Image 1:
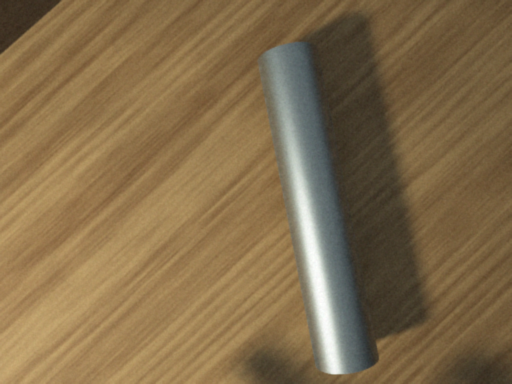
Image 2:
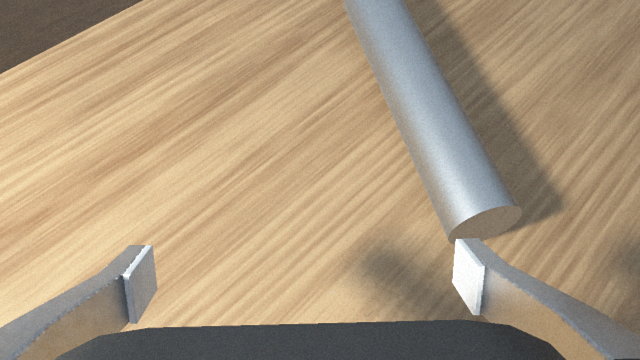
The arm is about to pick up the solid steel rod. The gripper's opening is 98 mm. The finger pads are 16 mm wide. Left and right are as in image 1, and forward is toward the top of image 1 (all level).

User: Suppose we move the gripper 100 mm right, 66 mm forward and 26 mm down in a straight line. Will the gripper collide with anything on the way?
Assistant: No.
